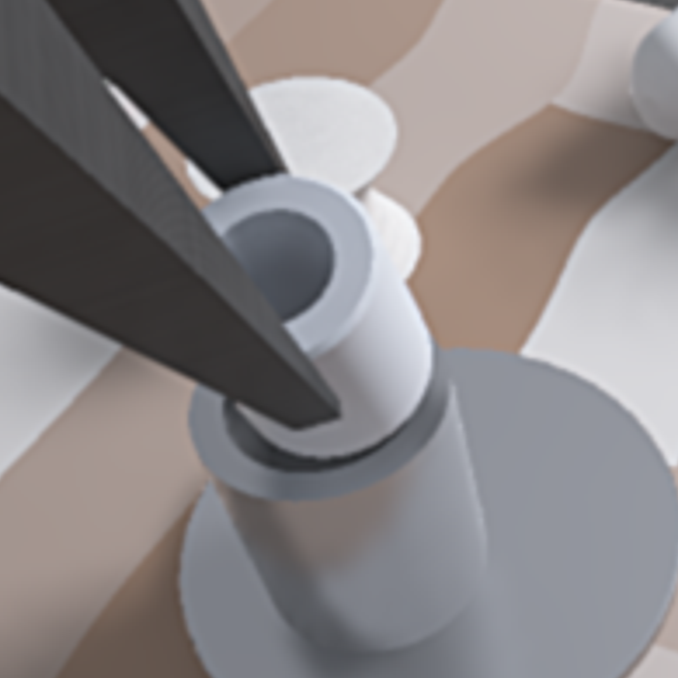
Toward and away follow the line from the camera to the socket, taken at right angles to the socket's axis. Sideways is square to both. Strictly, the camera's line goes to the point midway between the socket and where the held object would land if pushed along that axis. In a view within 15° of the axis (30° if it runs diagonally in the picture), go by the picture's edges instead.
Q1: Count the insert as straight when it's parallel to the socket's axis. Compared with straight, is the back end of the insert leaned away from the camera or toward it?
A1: Toward the camera
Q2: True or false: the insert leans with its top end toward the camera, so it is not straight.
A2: True
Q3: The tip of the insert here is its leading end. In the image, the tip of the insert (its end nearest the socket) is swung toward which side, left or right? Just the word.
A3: right
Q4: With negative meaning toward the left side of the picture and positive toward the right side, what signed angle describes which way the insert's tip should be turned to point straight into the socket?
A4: -9°
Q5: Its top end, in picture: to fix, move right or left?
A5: right
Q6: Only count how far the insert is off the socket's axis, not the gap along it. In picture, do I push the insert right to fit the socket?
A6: No
